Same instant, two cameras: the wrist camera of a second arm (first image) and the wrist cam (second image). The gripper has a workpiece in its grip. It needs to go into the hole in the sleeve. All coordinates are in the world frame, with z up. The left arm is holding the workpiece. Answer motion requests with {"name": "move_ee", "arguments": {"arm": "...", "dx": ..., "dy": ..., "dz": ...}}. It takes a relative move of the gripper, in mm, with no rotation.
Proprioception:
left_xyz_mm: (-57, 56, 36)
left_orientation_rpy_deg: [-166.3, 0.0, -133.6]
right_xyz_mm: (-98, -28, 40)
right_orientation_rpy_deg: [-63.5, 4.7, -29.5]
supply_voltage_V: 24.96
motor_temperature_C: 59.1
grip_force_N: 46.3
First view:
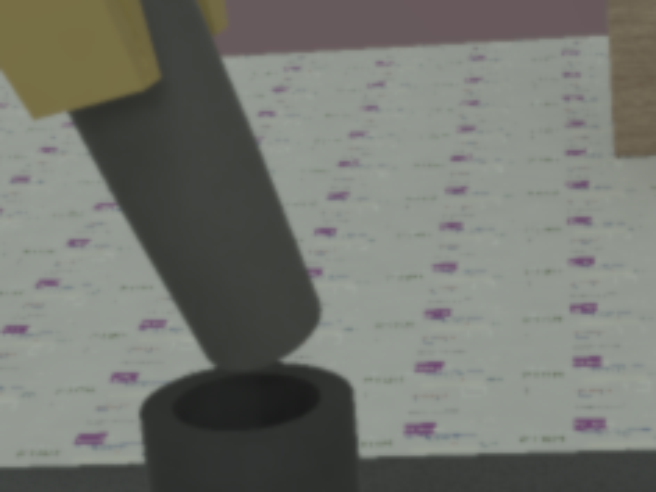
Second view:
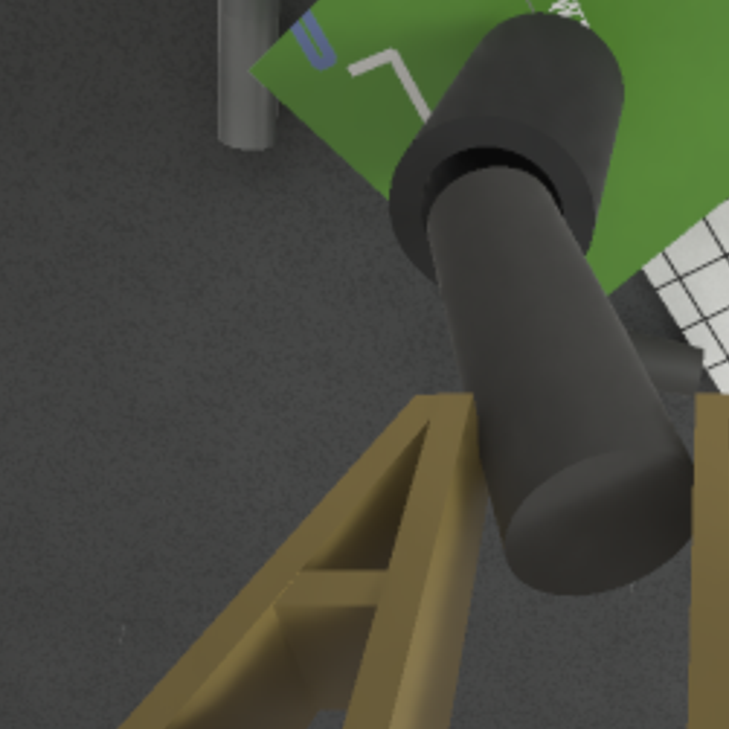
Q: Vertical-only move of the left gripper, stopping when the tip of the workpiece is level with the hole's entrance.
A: {"name": "move_ee", "arguments": {"arm": "left", "dx": 0, "dy": 0, "dz": -9}}

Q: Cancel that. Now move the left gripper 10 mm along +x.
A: {"name": "move_ee", "arguments": {"arm": "left", "dx": 10, "dy": 0, "dz": 0}}
